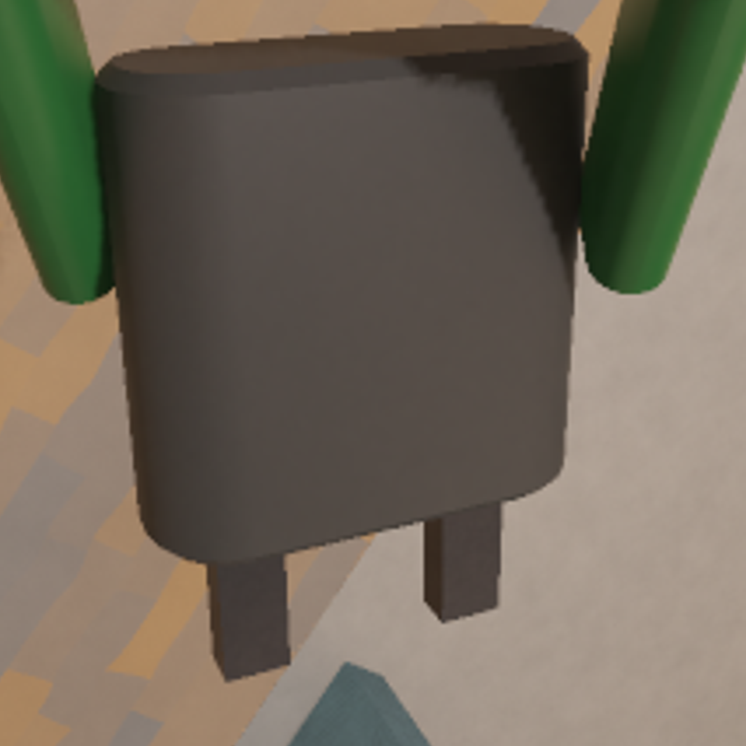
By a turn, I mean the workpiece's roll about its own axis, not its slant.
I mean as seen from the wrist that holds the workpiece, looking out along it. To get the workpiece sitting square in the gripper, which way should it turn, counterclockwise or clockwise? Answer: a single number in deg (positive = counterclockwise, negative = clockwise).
-23
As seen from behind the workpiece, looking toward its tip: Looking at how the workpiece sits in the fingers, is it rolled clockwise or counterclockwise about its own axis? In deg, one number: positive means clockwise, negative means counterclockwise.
-23
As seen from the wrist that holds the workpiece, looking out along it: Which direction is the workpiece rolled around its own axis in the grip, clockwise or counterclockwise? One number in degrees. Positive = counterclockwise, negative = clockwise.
+23
